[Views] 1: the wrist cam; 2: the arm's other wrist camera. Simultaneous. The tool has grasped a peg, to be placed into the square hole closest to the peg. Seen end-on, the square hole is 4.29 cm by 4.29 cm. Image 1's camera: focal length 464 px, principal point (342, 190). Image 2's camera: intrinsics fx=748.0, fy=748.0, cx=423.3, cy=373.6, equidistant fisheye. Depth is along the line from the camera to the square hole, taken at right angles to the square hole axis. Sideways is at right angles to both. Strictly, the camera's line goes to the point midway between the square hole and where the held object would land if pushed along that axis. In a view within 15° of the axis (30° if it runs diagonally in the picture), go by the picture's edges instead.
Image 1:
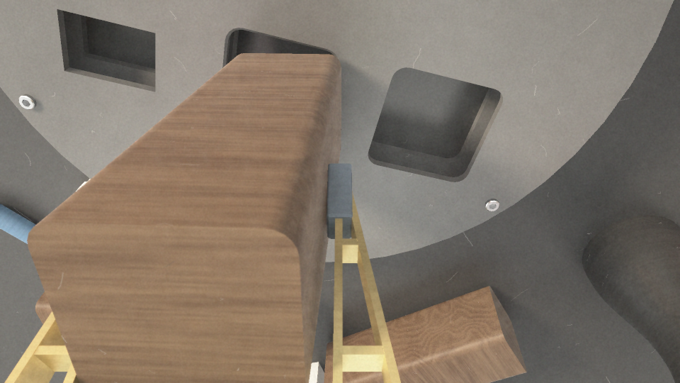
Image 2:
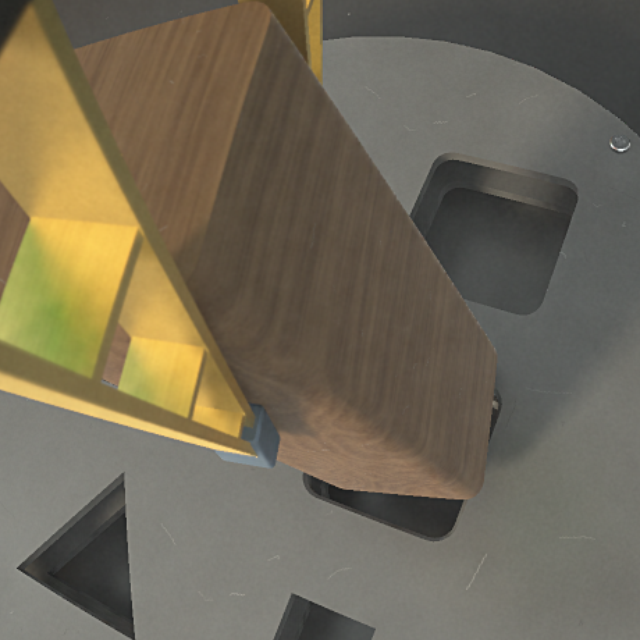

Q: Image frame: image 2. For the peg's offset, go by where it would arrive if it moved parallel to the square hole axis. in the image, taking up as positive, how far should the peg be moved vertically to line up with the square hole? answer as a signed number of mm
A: -5.1 mm
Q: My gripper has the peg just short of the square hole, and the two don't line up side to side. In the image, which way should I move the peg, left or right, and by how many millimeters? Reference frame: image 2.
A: Left, 4.3 mm
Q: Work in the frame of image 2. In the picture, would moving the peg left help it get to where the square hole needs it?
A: Yes
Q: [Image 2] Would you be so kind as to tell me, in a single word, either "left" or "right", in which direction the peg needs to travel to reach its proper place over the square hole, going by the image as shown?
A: left
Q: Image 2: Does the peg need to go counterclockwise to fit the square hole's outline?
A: No
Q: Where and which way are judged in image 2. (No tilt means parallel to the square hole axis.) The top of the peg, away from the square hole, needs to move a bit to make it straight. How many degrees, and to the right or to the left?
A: 8° to the right
